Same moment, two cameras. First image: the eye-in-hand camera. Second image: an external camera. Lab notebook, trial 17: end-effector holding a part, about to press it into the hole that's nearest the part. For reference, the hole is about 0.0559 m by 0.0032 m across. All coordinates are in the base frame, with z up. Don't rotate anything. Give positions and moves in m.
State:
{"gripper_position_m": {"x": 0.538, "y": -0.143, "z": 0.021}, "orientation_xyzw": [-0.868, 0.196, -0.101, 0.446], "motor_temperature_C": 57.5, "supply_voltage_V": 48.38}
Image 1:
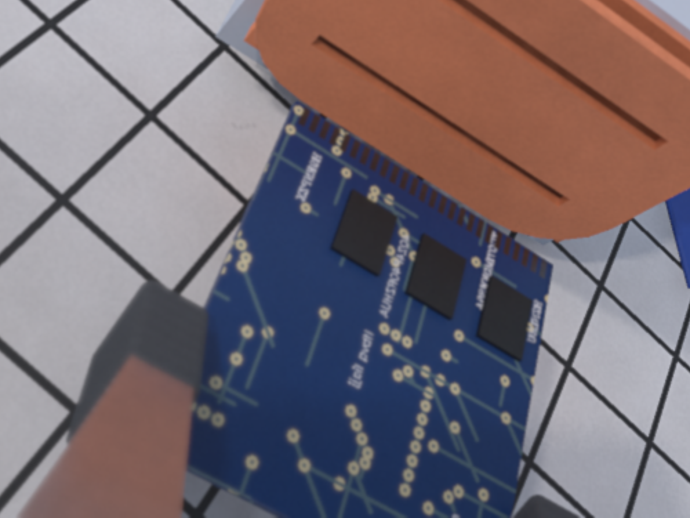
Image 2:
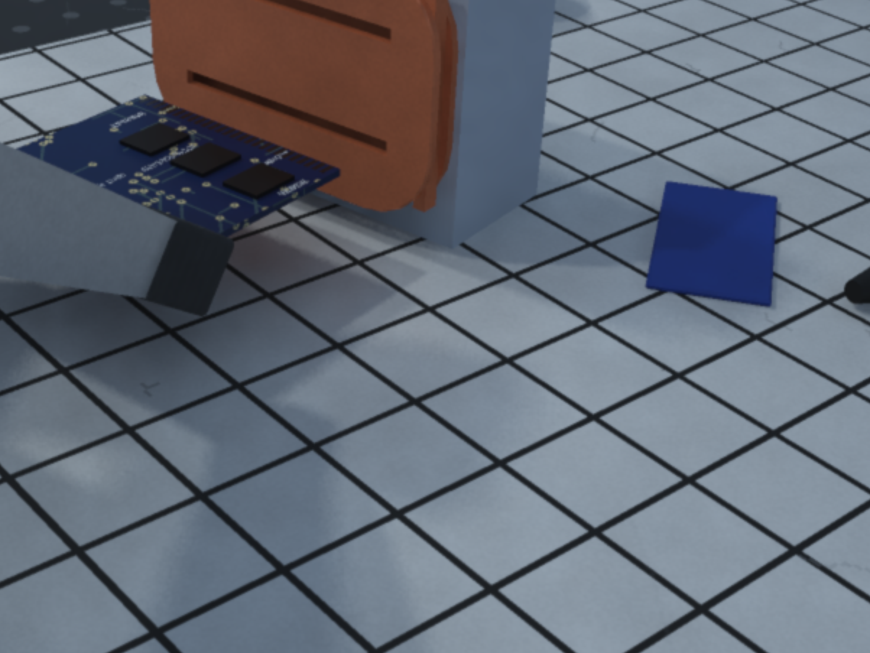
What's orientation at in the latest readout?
[-0.868, 0.196, -0.101, 0.446]
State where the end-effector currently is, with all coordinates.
{"x": 0.538, "y": -0.143, "z": 0.021}
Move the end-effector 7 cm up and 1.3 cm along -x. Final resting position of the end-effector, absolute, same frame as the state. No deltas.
{"x": 0.525, "y": -0.143, "z": 0.091}
